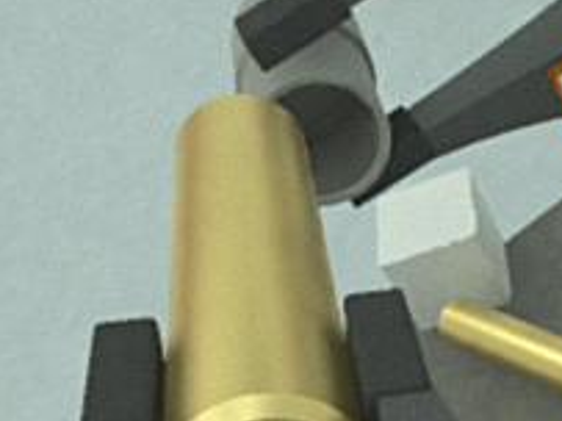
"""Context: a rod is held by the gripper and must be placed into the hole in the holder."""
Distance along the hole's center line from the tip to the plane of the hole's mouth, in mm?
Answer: 10.5 mm
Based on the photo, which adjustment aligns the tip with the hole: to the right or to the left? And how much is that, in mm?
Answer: 15.5 mm right
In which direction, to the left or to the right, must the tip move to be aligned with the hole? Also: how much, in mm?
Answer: 15.5 mm right
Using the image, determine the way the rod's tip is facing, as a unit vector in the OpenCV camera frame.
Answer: [-0.17, -0.54, 0.83]
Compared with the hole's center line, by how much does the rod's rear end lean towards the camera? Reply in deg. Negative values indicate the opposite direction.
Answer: 0
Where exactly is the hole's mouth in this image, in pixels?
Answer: [319, 143]
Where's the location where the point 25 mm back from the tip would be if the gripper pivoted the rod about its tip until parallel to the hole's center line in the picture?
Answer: [246, 213]
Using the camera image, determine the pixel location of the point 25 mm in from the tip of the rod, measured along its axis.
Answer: [246, 213]
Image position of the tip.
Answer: [240, 150]
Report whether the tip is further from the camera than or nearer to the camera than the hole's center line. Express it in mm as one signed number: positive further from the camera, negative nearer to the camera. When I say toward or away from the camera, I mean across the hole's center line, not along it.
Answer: -5.9
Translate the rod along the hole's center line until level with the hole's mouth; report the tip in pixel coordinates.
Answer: [239, 128]
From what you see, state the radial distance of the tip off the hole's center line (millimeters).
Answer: 16.6
